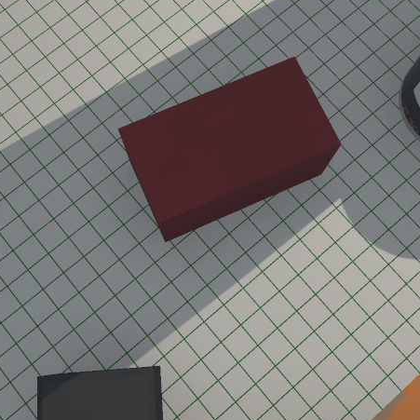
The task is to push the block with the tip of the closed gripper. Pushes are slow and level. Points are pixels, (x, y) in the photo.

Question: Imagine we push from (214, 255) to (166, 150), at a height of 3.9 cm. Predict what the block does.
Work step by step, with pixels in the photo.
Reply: In the photo, it goes mostly up.
The center of mass is at (227, 153). Projected to the push's height, it's at (228, 144).
The push's line passes left of the center of mass.
Pushing up, left of the center of mass, turns it clockwise.
Answer: It slides, and turns clockwise by about 40° (seen from above).
